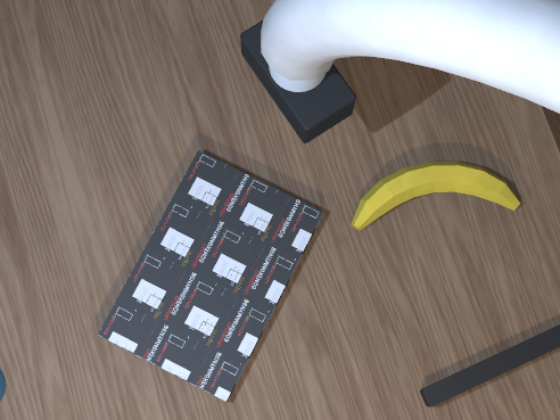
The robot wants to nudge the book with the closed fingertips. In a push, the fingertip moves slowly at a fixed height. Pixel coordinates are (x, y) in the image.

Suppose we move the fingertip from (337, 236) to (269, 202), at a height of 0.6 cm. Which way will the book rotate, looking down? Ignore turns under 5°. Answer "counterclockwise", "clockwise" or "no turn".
counterclockwise
